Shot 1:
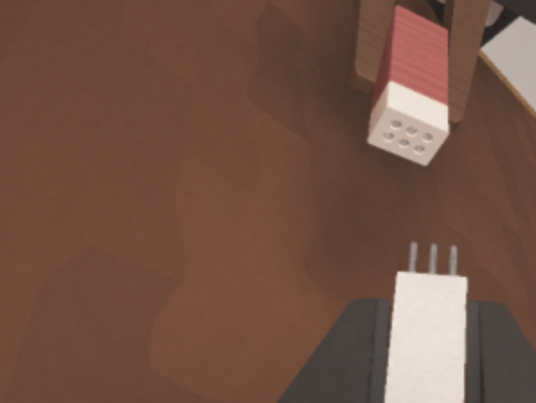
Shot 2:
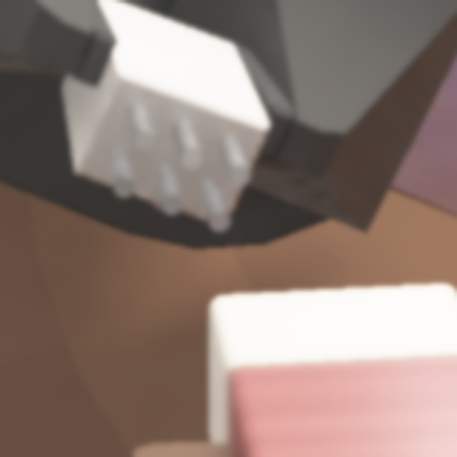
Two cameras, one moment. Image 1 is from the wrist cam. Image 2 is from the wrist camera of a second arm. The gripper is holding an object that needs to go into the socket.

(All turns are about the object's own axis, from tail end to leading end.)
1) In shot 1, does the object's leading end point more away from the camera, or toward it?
away
